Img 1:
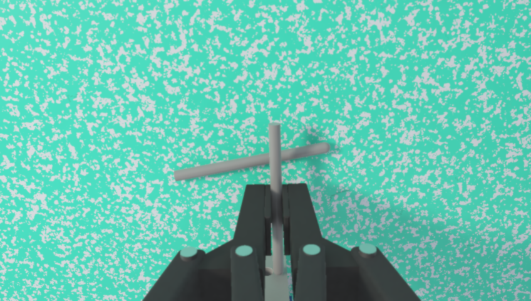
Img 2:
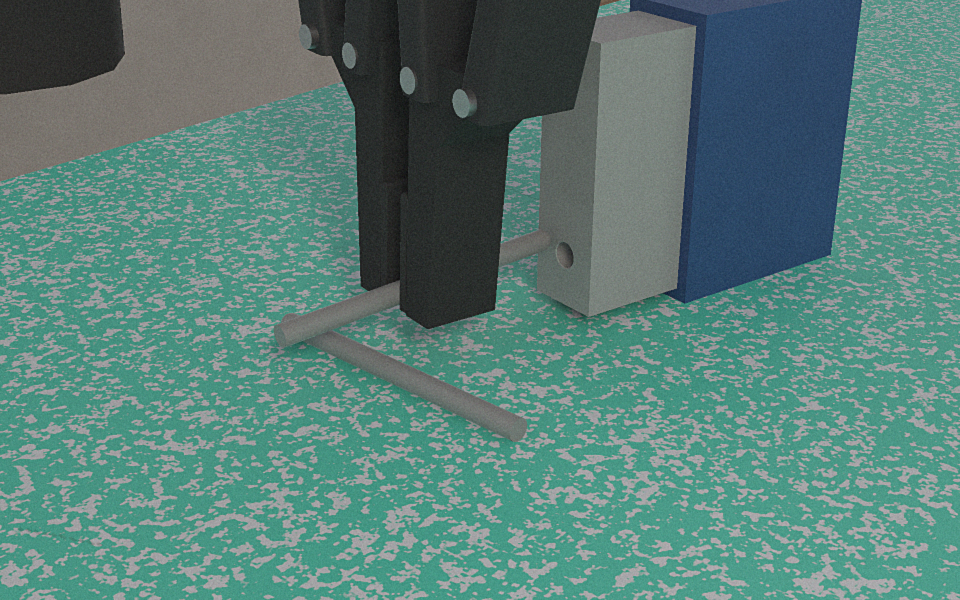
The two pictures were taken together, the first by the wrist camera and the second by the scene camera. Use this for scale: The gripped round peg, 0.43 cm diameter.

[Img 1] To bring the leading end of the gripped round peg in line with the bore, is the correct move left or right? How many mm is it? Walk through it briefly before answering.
Leading end at [278, 274], bore at [266, 271]
Gap along the axis ≈ 0.2 mm
Pushed straight in, it lands at [278, 274]
Its miss has a component of 12.1 px right
Scale that way ≈ 2.52 px/mm
Offset = 12.1 / 2.52 = 4.8 mm
Answer: Left, 4.8 mm
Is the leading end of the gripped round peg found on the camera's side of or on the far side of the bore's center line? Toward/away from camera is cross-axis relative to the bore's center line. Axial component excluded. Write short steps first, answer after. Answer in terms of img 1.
Img 1: leading end at [278, 274], bore at [266, 271]
Img 2: leading end at [548, 237], bore at [564, 255]
Let g be the gap along the axis, d the offset away from img 1's camera, and s the offset to the right in img 1
s ≈ 4.8 mm
In img 1 it looks -1.2 mm out along the axis: 0.79 g + 0.61 d - 0.01 s = -1.2
In img 2 it looks -4.2 mm across the axis (down is positive): 0.88 d - 0.48 s = -4.2
Solving: g = 0.2 mm, d = -2.2 mm
Answer: Camera's side
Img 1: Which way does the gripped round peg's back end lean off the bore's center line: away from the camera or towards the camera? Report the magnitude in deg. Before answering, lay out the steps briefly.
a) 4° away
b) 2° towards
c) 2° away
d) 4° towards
If it were straight, the gripped round peg would be seen about 52° from end-on
It's seen about 56° from end-on
Its back end leans 56 - 52 = 4° away from the camera, so its leading end points towards the camera
Answer: a
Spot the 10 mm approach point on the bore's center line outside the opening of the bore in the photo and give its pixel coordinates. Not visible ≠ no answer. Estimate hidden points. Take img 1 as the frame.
[265, 250]
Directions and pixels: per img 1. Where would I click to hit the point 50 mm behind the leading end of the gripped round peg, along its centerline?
[275, 153]
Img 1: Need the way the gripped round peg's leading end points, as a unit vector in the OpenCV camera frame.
[0.03, 0.96, 0.29]
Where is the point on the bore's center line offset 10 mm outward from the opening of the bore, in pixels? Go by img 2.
[524, 266]
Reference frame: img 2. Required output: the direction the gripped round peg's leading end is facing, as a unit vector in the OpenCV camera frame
[0.80, -0.31, 0.52]
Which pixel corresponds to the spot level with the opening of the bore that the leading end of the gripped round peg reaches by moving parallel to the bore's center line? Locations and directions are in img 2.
[549, 237]
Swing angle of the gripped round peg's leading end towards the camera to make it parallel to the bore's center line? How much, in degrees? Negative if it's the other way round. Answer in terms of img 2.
-2
